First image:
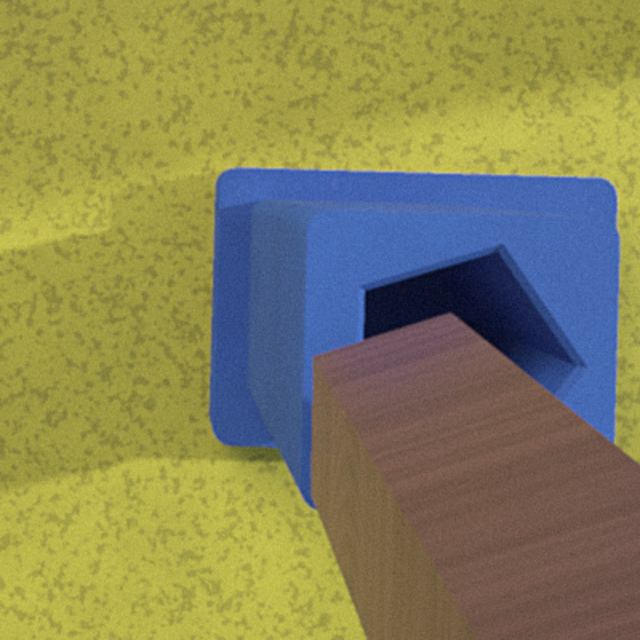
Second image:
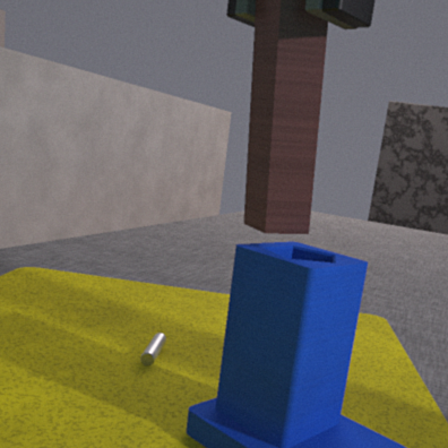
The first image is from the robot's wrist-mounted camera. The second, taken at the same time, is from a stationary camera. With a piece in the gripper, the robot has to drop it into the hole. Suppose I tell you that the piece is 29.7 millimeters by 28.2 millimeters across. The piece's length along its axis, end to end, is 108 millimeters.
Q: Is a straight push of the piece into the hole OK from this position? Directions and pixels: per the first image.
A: Not yet. Swing the piece's rear end 6° toward the top of the picture, pivoting on its tip. Move the piece 9 mm right and 6 mm toward the top of the picture. Then guide it straight in.
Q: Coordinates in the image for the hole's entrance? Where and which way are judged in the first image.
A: (460, 364)
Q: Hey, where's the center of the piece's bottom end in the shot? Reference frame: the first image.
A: (410, 426)
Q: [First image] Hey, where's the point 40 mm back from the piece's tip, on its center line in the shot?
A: (517, 572)
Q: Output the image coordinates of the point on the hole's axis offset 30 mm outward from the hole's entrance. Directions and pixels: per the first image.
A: (541, 412)
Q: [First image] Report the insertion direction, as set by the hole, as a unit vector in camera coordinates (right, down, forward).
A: [0.00, 0.00, 1.00]
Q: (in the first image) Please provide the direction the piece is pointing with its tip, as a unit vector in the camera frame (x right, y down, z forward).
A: [0.00, -0.10, 0.99]
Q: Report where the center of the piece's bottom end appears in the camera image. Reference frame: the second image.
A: (279, 227)
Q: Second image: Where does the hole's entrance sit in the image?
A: (302, 253)
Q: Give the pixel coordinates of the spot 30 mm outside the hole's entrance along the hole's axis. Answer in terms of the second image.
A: (313, 183)
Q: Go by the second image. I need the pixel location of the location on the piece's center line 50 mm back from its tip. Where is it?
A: (289, 104)
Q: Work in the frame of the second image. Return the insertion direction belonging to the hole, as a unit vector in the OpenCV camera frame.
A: [-0.14, 0.97, 0.21]
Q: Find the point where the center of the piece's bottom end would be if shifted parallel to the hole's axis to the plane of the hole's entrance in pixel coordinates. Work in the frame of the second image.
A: (276, 249)
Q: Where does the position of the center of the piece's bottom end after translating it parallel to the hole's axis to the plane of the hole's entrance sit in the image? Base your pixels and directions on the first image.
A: (392, 409)
